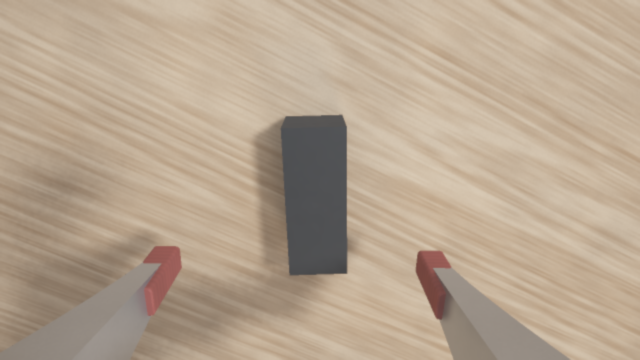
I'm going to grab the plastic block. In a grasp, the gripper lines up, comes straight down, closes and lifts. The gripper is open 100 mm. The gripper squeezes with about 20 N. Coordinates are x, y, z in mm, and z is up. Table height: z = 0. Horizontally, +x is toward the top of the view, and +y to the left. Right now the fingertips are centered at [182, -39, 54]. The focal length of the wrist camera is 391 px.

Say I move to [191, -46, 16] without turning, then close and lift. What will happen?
It's held firmly, and lifts cleanly.

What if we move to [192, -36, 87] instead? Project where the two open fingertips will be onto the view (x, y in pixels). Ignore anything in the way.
[137, 282] and [433, 286]

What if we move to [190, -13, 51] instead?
[119, 236] and [355, 240]

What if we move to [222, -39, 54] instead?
[169, 167] and [424, 173]
